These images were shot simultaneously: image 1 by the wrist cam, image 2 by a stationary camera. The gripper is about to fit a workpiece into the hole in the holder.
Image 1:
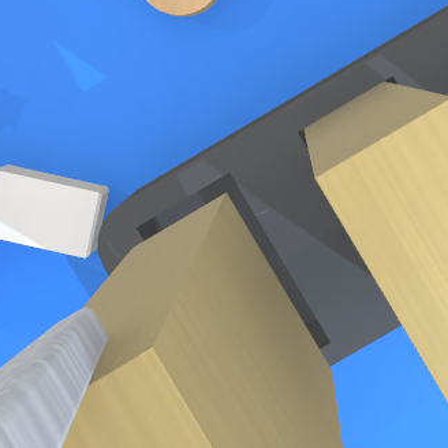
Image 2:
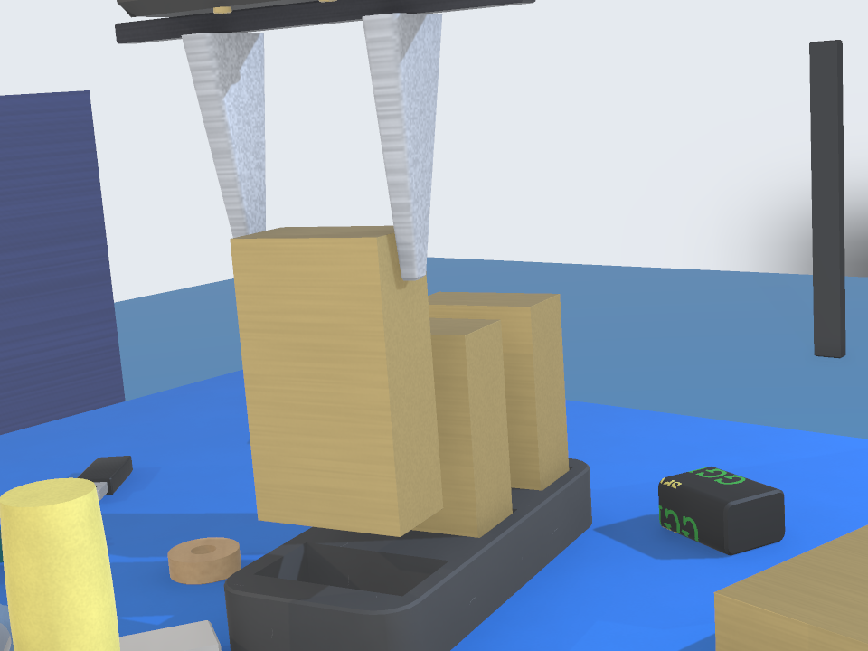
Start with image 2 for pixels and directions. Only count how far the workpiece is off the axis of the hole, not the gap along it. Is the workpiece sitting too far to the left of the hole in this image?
No
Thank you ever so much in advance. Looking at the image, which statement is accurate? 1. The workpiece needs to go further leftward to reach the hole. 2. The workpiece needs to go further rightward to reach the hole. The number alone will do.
1
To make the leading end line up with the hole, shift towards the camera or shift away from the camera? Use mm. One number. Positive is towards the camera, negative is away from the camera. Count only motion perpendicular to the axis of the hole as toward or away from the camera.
+0.4
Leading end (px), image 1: (232, 309)
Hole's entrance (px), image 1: (233, 285)
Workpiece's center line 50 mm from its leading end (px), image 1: (205, 427)
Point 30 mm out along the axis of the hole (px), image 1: (221, 332)
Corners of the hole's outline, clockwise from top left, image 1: (136, 227), (229, 172), (330, 342), (237, 396)
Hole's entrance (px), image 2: (351, 567)
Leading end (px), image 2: (350, 514)
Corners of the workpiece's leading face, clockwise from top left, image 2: (258, 520), (306, 493), (443, 508), (400, 537)
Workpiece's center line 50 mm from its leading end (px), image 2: (336, 348)
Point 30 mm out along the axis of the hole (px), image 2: (343, 470)
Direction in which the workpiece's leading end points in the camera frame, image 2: [0.07, 0.98, 0.18]
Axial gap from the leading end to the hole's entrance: 16.3 mm
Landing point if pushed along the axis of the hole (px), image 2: (355, 566)
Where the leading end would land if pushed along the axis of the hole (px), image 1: (237, 285)
